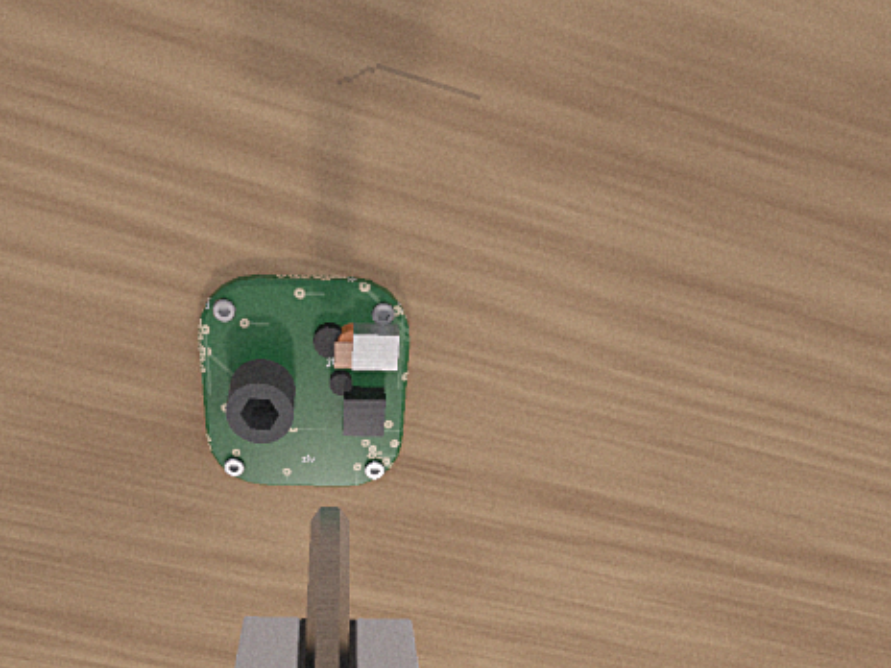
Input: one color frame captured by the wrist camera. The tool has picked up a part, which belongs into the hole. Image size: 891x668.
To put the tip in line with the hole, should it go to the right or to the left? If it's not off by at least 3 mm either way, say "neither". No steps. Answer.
left

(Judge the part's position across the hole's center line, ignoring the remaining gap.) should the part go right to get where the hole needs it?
no

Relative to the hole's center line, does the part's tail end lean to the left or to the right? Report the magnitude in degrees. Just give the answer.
0 degrees

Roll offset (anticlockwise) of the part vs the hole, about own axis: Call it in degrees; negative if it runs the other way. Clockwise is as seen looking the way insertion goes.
0

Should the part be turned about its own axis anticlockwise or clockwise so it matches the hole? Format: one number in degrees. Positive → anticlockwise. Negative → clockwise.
0

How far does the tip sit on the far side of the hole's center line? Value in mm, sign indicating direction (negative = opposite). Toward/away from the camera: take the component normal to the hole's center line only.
+8
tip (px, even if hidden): (330, 519)
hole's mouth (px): (259, 414)
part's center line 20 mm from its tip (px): (328, 591)
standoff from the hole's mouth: 21 mm
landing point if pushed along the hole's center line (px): (331, 455)
